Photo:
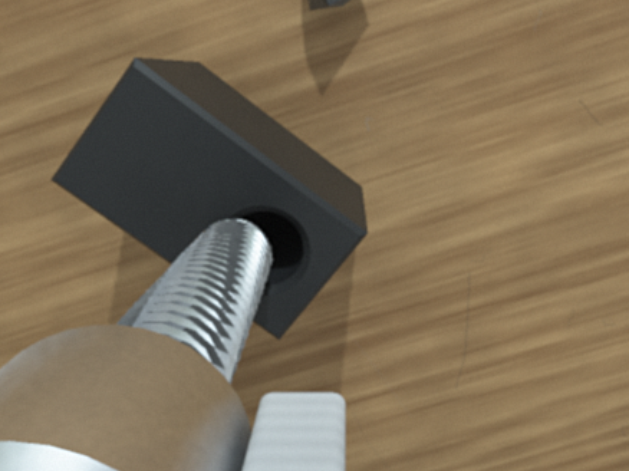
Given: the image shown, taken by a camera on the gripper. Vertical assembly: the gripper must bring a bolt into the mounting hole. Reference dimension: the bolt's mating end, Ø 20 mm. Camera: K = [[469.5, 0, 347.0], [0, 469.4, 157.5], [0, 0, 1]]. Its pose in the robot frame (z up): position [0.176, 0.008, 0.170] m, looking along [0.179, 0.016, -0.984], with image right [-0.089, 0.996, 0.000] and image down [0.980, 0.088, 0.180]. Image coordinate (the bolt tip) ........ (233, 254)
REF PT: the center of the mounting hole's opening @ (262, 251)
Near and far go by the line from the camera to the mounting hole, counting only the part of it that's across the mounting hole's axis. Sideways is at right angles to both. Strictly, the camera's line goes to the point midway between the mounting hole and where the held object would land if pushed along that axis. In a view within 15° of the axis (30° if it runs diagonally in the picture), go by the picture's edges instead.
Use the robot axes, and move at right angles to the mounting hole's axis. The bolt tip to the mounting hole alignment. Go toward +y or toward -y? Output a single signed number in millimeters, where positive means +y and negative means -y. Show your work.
Move to the right ≈ 6.3 mm, along [0.41, 0.91, 0.00]
Move away from the viewer ≈ -3.2 mm, along [0.91, -0.41, 0.00]
y: 6.3 × 0.91 + -3.2 × -0.41 = 7.0 mm
=> +7.0
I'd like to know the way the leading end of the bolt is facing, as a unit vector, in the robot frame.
[0.07, -0.04, -1.00]
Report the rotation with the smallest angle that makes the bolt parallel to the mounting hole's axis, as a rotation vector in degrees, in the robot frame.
[2, 4, 0]
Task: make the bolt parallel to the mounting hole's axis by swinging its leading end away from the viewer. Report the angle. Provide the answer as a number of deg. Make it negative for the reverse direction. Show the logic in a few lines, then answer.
If it were straight, the bolt would be seen about 26° from end-on
It's seen about 21° from end-on
Its back end leans 26 - 21 = 5° toward the viewer, so its leading end points away from the viewer
=> -5
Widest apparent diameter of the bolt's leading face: 71 px
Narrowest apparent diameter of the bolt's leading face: 67 px
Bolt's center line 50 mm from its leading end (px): (170, 360)
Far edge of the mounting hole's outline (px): (244, 284)
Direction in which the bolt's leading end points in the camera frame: [-0.05, -0.12, 0.99]
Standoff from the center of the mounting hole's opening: 2.7 mm
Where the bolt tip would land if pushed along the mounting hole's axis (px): (236, 250)
